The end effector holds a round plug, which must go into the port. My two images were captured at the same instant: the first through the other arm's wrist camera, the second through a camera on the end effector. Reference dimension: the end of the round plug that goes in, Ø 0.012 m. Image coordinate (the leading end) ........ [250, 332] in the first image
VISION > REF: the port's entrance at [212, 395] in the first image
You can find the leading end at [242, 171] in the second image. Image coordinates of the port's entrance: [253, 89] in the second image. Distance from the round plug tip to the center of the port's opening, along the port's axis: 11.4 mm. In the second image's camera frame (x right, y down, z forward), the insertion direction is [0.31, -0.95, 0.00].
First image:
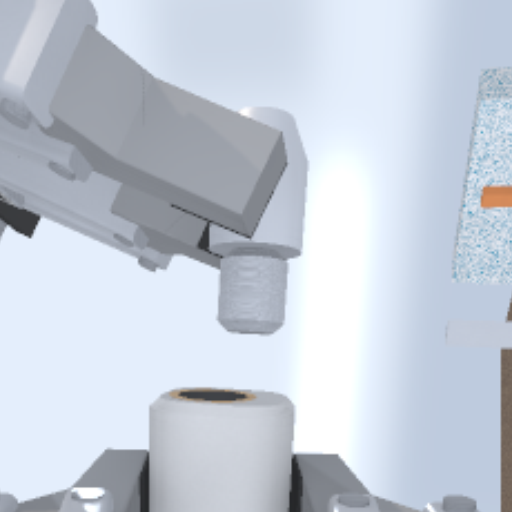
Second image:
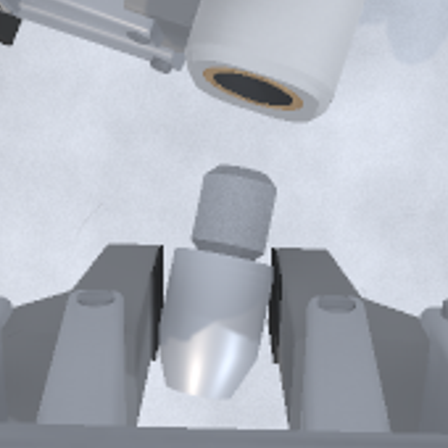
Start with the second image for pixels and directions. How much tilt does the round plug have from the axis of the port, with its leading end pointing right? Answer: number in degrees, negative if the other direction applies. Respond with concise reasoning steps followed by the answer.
Leading end at [242, 171]
30 mm back along its center line: [205, 356]
If it were straight, that would be at [184, 350]
The difference has a component of 21.2 px right
At about 6.27 px/mm, that's 21.2 / 6.27 = 3.4 mm
Its back end leans asin(3.4 / 30) = 7° that way, so its leading end points left
Answer: -7
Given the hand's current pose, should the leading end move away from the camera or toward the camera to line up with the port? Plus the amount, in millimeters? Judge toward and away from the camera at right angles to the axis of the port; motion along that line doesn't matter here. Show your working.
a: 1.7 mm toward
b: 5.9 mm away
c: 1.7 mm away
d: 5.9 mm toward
The second image: leading end at [242, 171], port at [253, 89]
The first image: leading end at [250, 332], port at [212, 395]
Let g be the gap along the axis, d the offset away from the second image's camera, and s the offset to the right in the second image
s ≈ 2.4 mm
In the second image it looks 12.5 mm out along the axis: 0.97 g + 0.26 d = 12.5
In the first image it looks 6.3 mm across the axis (right is positive): 0.97 d + 0.25 s = 6.3
Solving: g = 11.3 mm, d = 5.9 mm
Answer: d
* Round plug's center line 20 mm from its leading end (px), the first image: [257, 215]
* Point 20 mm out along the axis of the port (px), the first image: [216, 281]
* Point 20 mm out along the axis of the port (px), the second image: [212, 214]
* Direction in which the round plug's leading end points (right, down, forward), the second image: [0.20, -0.98, 0.00]
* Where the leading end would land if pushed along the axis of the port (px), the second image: [264, 103]
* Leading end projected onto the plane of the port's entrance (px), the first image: [247, 395]
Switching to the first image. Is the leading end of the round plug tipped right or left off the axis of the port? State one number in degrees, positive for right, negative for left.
-1
